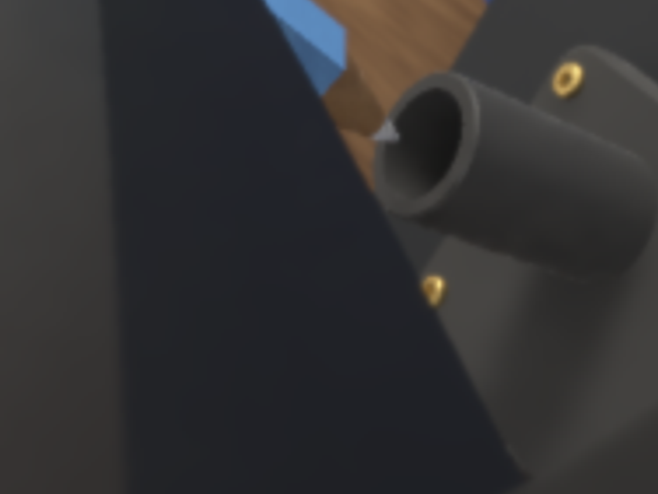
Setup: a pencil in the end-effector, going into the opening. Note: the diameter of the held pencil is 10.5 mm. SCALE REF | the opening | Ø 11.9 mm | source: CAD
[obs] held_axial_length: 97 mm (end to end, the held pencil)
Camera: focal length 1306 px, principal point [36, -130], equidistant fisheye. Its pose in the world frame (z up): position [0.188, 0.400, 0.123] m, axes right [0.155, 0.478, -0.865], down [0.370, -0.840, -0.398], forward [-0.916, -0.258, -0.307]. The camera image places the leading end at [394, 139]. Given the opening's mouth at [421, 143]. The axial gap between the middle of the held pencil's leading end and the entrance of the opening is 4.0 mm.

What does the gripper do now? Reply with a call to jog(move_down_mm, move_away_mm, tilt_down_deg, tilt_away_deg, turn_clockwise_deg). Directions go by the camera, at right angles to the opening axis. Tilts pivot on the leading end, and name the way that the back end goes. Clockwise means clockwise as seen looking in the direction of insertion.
jog(-0.6, 0.7, 13, 0, 0)
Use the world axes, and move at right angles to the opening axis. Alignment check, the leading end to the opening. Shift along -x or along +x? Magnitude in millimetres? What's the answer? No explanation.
1 mm -x
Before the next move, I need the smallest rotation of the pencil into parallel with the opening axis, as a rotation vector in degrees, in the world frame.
[12, 4, 0]
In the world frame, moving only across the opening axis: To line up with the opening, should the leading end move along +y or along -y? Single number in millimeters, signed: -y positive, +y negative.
0
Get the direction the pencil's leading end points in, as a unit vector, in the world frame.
[0.08, -0.21, -0.97]
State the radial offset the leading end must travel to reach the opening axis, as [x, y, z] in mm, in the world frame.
[-0.9, 0.3, 0.0]
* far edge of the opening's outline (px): [389, 130]
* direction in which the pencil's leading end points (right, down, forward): [0.75, 0.59, 0.28]
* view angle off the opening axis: 52°
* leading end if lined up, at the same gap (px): [392, 131]
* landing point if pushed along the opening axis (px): [423, 151]
